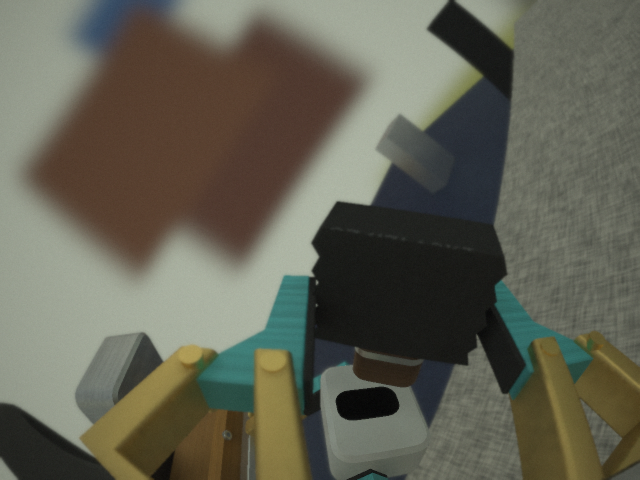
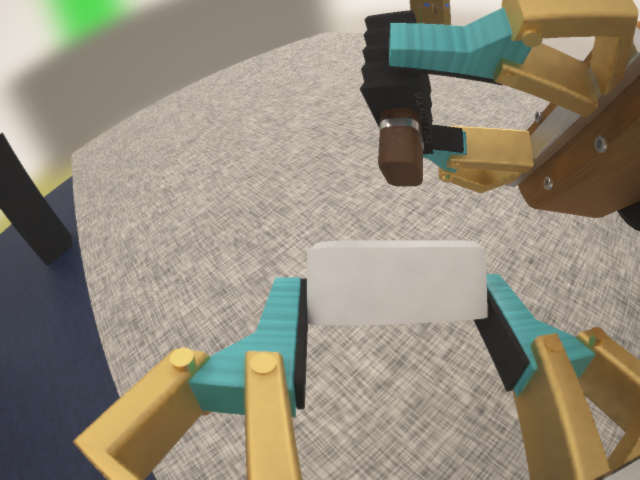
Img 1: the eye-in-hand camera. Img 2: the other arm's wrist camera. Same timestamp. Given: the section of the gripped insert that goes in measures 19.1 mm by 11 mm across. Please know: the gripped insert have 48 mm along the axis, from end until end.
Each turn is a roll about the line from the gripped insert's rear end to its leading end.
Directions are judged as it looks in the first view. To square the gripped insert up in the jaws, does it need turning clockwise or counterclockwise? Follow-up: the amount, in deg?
counterclockwise, 16.0°
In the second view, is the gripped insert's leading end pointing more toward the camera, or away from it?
toward
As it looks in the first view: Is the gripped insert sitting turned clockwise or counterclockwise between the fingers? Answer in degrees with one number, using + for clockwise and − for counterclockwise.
16.0
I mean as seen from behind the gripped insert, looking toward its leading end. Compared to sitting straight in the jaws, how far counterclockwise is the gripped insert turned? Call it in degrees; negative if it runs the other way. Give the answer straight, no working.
-16.0
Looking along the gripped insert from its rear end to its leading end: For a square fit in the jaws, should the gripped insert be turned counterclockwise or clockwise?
counterclockwise
